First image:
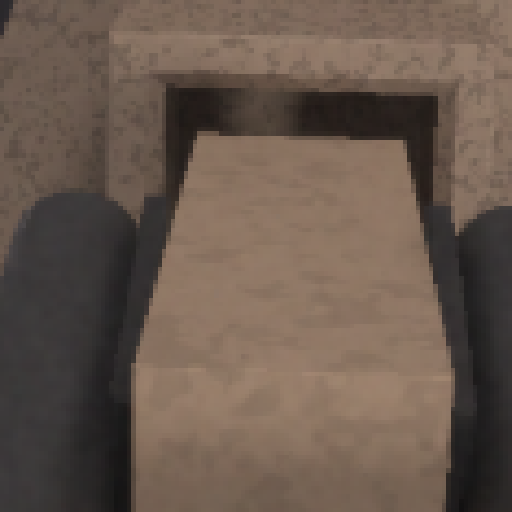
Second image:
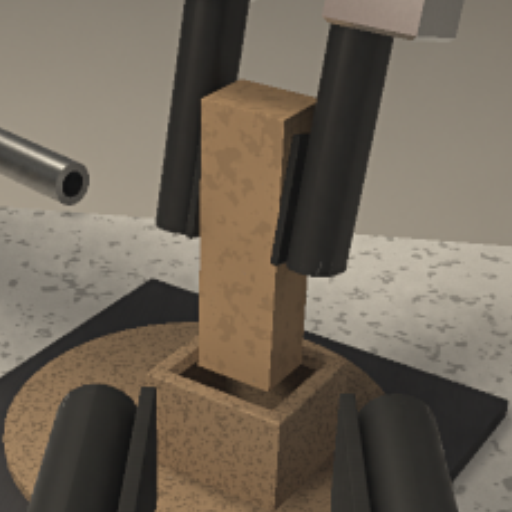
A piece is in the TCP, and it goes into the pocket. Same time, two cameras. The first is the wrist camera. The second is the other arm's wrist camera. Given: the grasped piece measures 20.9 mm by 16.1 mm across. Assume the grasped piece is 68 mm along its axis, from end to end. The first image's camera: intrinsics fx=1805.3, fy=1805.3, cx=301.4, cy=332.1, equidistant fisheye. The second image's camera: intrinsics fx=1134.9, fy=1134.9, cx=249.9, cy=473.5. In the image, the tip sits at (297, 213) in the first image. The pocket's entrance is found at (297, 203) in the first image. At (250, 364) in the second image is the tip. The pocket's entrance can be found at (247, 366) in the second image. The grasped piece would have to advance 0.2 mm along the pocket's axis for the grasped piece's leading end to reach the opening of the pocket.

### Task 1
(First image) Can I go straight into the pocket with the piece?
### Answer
Yes. It's lined up and straight, so guide it straight in.
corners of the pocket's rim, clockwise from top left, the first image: (163, 89), (439, 98), (427, 314), (161, 306)
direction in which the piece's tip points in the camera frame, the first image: [0.01, -0.33, 0.95]
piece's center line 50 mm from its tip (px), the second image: (258, 178)
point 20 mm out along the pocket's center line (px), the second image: (250, 297)
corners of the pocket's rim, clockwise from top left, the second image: (177, 369), (226, 331), (317, 364), (271, 405)
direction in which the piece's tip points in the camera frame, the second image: [-0.04, 0.79, 0.61]
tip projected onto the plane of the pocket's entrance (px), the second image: (249, 365)
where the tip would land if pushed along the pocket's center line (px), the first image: (297, 213)
